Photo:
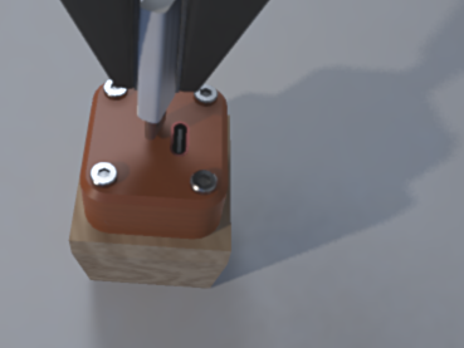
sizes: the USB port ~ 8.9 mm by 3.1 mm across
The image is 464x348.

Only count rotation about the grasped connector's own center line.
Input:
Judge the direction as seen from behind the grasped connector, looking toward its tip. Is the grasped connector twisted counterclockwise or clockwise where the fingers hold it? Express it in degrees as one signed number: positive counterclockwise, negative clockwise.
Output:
-21.3

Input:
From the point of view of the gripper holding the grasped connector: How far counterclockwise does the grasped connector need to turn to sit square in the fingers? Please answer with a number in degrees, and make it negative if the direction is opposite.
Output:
21.3

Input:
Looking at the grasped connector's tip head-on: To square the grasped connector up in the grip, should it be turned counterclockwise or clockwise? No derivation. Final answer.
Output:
clockwise
